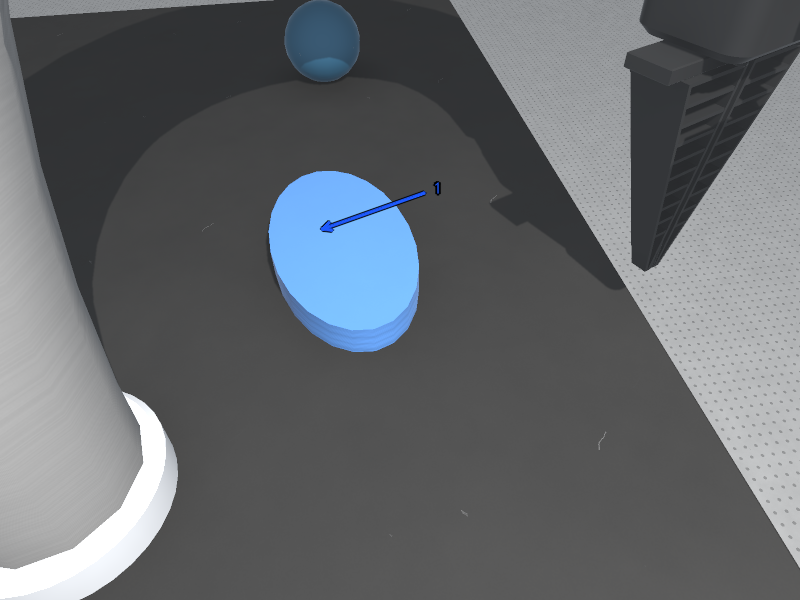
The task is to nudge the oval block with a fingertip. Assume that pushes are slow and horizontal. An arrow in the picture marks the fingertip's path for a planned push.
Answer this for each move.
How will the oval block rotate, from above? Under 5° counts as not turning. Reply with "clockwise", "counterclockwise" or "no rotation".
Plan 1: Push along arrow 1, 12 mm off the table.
counterclockwise
